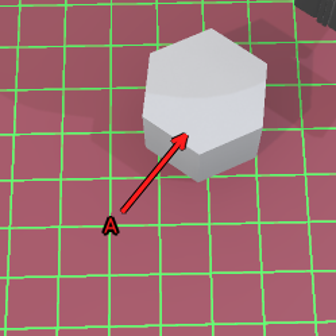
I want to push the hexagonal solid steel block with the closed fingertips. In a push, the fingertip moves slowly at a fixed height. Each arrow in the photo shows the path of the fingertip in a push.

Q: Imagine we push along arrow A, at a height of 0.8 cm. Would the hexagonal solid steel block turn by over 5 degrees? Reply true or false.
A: false

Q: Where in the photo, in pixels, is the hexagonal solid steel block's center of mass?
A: [204, 106]
